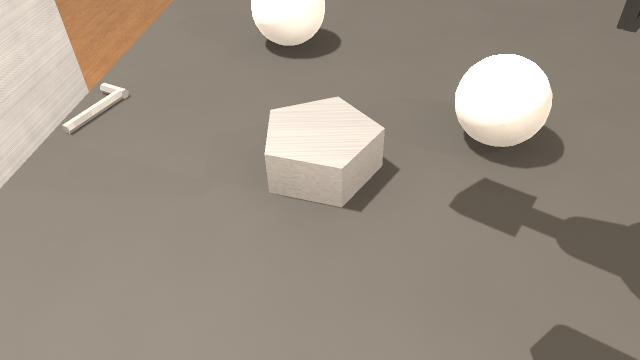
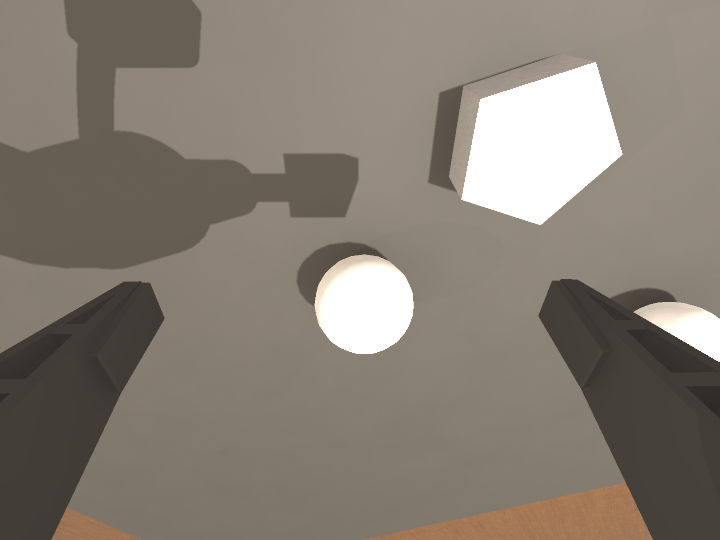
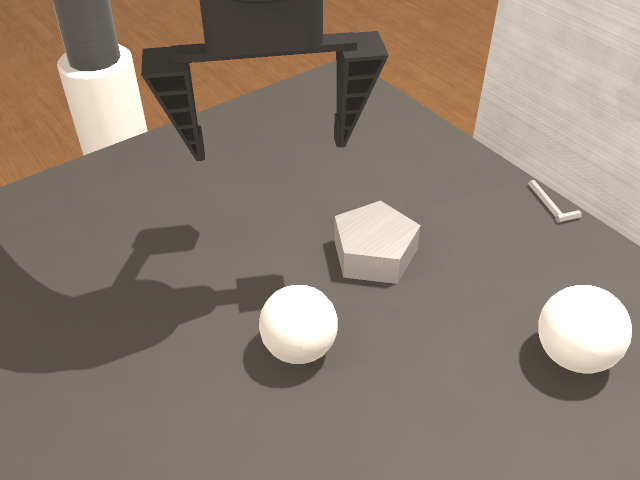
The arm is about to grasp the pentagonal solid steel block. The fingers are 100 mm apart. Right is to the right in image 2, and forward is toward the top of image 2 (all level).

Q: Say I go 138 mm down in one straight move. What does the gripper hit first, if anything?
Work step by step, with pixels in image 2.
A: Path of the gripper's tip: (353, 299) to (352, 138)
Height above the table: 132 mm to -6 mm
After 102 mm, a finger hits the pentagonal solid steel block at (470, 148).
Answer: The pentagonal solid steel block
